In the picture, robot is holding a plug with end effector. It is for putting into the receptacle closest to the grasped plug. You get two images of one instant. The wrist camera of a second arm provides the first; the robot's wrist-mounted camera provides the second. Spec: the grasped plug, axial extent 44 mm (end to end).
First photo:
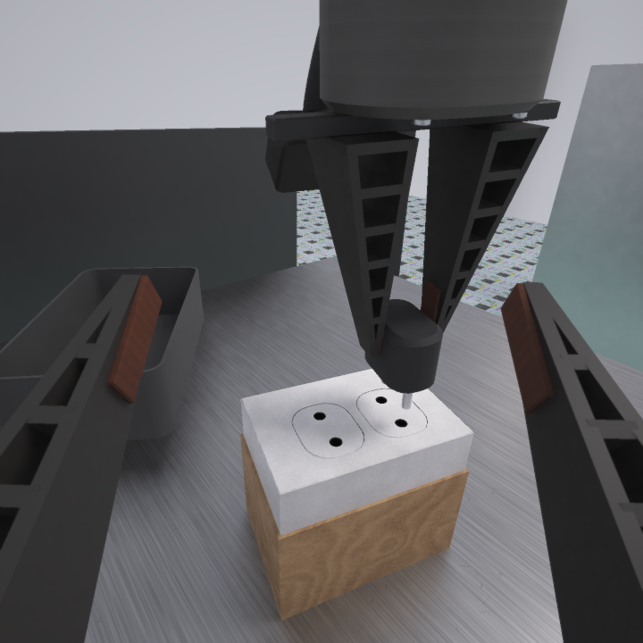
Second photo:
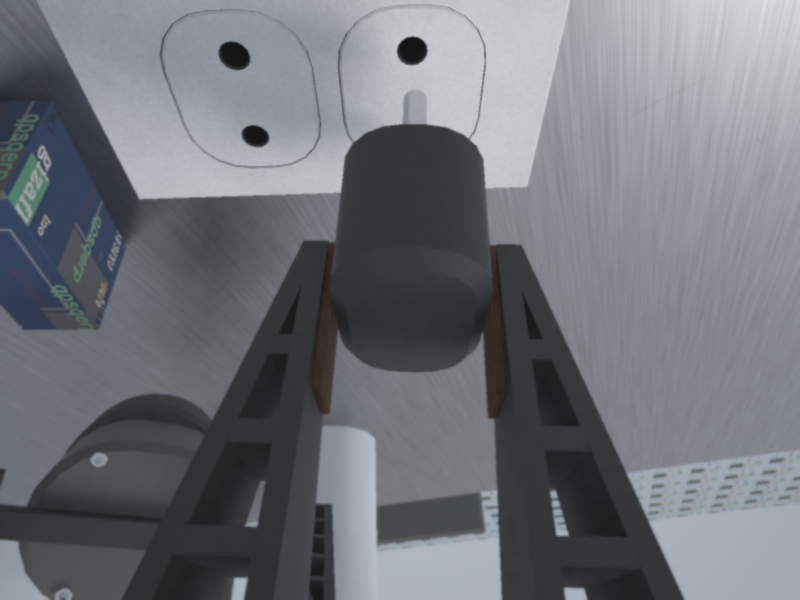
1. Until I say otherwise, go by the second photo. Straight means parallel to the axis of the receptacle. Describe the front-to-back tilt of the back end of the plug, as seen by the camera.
Leaning away from the camera
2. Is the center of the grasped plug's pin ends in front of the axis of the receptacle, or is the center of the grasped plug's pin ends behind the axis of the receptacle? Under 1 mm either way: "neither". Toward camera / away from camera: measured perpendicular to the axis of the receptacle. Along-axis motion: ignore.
behind
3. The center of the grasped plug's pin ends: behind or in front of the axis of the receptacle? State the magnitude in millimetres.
behind, 1.8 mm
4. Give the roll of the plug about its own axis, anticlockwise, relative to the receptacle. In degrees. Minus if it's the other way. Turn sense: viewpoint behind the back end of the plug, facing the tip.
0
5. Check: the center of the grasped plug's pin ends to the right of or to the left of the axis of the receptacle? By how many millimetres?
left, 0.2 mm
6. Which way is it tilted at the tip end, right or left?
right
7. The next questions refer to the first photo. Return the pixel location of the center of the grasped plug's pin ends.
(395, 394)
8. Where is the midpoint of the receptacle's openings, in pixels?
(390, 411)
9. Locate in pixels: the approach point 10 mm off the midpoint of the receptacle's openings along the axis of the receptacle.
(392, 395)
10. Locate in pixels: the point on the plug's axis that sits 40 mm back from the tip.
(403, 324)
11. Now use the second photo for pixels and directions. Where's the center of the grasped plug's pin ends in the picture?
(414, 137)
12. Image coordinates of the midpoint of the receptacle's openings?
(411, 94)
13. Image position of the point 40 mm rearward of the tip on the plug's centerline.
(410, 309)
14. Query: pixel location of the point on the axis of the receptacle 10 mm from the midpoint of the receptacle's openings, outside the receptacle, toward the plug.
(414, 123)
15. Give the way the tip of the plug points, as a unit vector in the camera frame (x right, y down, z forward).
[0.03, -0.85, 0.53]
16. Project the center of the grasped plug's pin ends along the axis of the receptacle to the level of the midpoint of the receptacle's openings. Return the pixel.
(411, 101)
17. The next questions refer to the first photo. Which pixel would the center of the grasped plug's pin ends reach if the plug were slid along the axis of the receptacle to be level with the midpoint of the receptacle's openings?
(392, 413)
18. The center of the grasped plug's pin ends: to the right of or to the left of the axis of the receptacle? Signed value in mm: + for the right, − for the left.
1.0
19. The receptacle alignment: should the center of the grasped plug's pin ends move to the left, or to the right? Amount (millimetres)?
left, 1.0 mm
